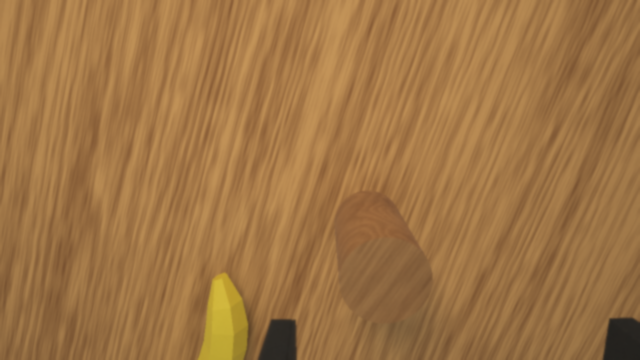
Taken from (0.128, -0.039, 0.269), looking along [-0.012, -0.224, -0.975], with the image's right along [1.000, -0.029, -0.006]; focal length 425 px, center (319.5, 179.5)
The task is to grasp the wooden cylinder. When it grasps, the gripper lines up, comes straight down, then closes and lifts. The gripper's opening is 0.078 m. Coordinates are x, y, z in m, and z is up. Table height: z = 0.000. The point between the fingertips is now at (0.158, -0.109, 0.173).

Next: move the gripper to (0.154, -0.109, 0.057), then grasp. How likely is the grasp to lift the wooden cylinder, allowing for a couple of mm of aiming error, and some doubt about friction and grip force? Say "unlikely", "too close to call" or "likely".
too close to call

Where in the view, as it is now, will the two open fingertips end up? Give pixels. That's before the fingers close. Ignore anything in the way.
(301, 218) and (450, 217)

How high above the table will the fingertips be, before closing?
0.057 m
